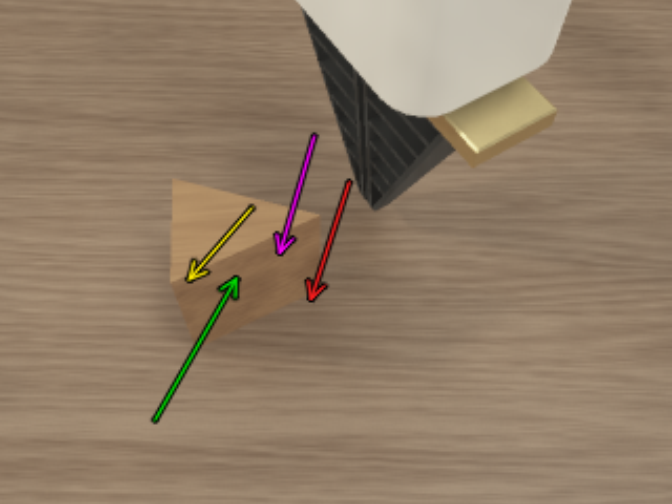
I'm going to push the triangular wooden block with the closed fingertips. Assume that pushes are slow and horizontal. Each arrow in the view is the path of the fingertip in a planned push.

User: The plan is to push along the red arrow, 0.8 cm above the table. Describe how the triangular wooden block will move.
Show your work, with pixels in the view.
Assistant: The push goes from (349, 181) to (311, 299).
In the view, it goes mostly down.
The center of mass is at (230, 263). Projected to the push's height, it's at (235, 284).
The push's line passes right of the center of mass.
Pushing down, right of the center of mass, turns it clockwise.
Answer: It slides, and turns clockwise by about 30° (seen from above).
